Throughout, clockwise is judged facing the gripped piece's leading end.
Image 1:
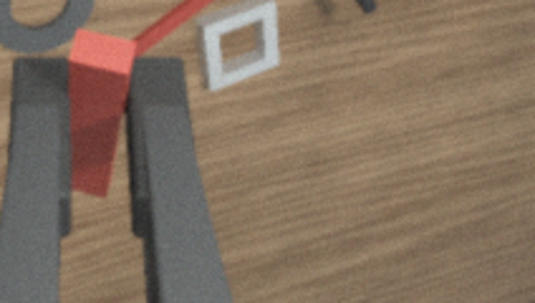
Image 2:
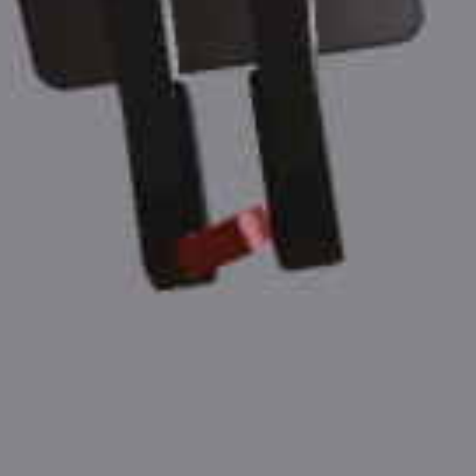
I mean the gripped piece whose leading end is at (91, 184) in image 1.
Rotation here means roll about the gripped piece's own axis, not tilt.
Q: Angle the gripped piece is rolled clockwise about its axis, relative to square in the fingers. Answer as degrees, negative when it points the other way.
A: -14
